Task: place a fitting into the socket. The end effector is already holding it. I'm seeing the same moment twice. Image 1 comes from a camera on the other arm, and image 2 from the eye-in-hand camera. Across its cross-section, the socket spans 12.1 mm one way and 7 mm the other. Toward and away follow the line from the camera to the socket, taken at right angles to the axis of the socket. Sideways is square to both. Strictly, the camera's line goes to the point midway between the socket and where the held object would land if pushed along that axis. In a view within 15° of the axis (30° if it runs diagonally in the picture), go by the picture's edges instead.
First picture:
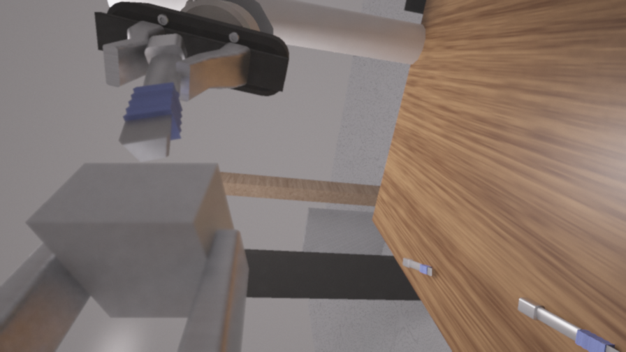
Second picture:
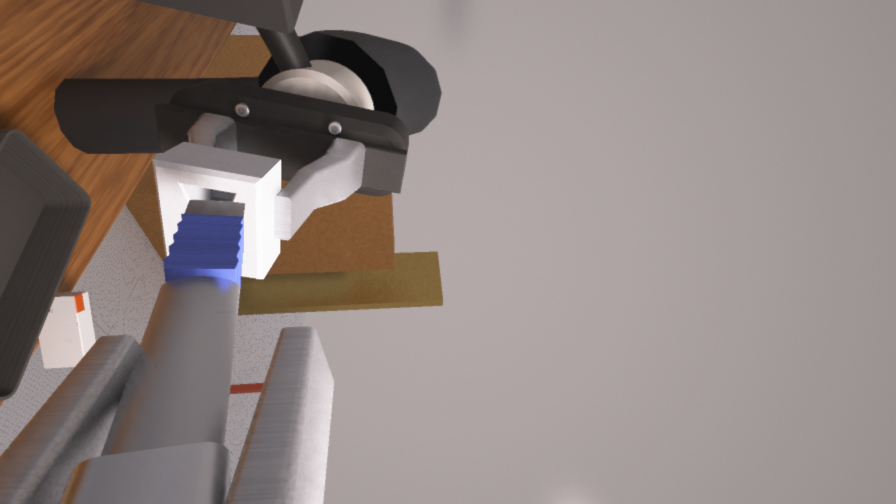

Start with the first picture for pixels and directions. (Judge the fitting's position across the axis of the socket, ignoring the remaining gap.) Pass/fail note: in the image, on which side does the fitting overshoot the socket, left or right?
Left
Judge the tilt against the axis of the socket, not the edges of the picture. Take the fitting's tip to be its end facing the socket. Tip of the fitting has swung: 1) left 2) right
2
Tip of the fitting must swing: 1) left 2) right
1
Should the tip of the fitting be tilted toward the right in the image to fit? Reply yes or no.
no
